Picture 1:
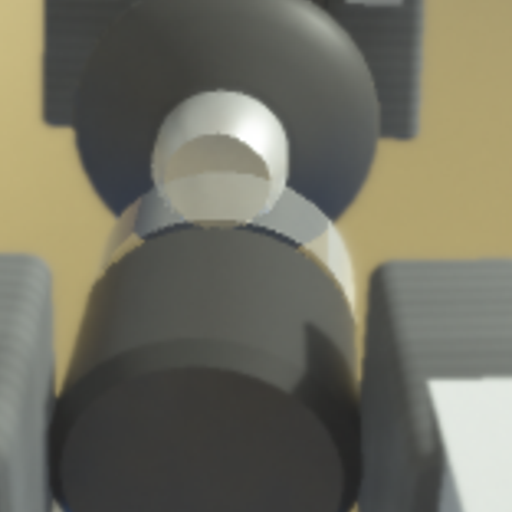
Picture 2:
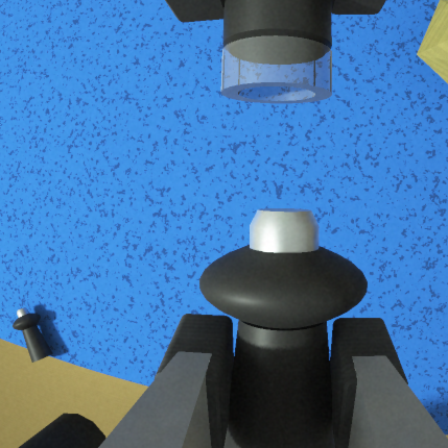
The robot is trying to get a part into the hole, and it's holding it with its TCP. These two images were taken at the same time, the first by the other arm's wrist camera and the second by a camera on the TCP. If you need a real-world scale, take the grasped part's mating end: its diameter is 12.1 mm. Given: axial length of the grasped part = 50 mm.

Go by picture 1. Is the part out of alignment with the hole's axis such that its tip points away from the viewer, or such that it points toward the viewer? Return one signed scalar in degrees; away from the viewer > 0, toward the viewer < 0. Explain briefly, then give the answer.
Tip at (217, 182)
30 mm back along its center line: (234, 63)
If it were straight, that would be at (234, 63)
The difference has a component of 0.0 px away from the viewer
At about 8.74 px/mm, that's 0.0 / 8.74 = 0.0 mm
Its rear end leans asin(0.0 / 30) = 0° that way
Answer: 0
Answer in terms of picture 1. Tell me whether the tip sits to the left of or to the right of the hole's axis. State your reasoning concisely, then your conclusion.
Tip at (217, 182), hole at (224, 287)
Gap along the axis ≈ 20.0 mm
Pushed straight in, it lands at (200, 295)
Its miss has a component of 22.4 px to the left
Scale that way ≈ 13.52 px/mm
Offset = 22.4 / 13.52 = 1.7 mm
Answer: Left
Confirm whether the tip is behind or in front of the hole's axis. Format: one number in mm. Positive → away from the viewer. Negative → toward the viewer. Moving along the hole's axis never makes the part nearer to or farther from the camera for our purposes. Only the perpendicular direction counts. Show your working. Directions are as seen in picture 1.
Picture 1: tip at (217, 182), hole at (224, 287)
Picture 2: tip at (284, 209), hole at (276, 94)
Let g be the gap along the axis, d the offset away from picture 1's camera, and s the offset to the right in picture 1
s ≈ -1.7 mm
In picture 1 it looks 9.1 mm out along the axis: 0.49 g - 0.87 d - 0.01 s = 9.1
In picture 2 it looks 19.8 mm out along the axis: 0.98 g + 0.19 d + 0.02 s = 19.8
Solving: g = 20.1 mm, d = 0.9 mm
Answer: 0.9
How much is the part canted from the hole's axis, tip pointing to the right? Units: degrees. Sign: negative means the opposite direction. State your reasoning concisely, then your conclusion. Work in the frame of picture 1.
Tip at (217, 182)
30 mm back along its center line: (234, 63)
If it were straight, that would be at (234, 63)
The difference has a component of 0.5 px to the left
At about 9.36 px/mm, that's 0.5 / 9.36 = 0.1 mm
Its rear end leans asin(0.1 / 30) = 0° that way
Answer: 0
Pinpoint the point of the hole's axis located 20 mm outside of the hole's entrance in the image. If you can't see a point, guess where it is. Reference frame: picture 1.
(237, 175)
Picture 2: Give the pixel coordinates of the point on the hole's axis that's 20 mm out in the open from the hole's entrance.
(274, 210)
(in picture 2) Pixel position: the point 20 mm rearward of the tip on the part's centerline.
(282, 321)
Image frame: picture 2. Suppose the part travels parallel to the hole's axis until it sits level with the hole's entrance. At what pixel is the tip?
(286, 95)
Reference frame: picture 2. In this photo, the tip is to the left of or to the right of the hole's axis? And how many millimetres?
1.7 mm right
